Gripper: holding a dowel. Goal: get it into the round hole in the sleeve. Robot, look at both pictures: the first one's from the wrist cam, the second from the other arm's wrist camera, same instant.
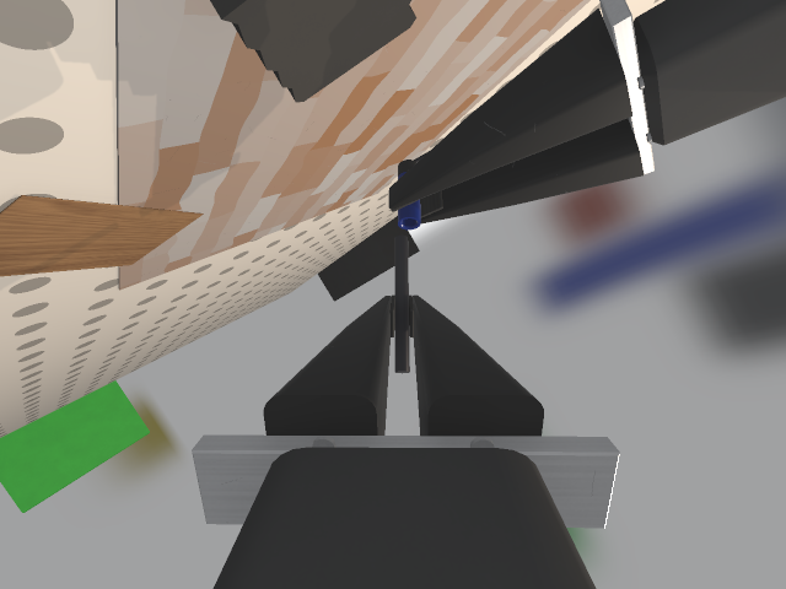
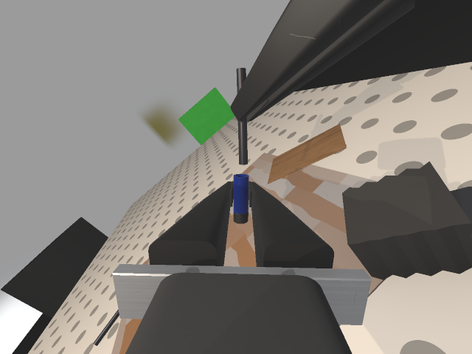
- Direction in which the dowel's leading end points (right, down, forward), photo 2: [0.03, 0.98, 0.21]
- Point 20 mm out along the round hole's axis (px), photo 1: x=409, y=252
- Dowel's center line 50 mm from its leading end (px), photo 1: x=401, y=318
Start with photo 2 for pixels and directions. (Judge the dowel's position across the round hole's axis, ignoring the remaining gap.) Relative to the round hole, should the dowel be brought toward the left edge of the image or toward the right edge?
It should be brought toward the left edge.
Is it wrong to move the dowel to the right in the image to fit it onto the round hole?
Yes
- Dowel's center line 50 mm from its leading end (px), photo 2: x=242, y=106
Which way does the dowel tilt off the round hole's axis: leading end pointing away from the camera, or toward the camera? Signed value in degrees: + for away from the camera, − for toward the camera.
-1
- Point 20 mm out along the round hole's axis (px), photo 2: x=241, y=153
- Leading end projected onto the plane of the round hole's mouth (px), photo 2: x=243, y=174
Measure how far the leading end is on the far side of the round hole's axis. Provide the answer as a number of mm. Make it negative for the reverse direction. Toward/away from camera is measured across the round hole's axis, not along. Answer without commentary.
4.5
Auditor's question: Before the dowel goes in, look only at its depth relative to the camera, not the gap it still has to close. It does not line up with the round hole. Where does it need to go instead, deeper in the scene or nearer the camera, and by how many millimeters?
Nearer the camera, 4.5 mm
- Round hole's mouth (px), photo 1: x=409, y=223
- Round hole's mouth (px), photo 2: x=241, y=175
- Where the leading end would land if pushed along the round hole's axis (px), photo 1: x=401, y=224
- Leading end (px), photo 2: x=243, y=164
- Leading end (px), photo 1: x=401, y=238
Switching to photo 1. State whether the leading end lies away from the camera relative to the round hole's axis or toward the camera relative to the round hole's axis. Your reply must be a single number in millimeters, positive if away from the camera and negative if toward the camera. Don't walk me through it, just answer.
1.0
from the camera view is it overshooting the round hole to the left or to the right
to the left
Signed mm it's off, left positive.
4.8 mm
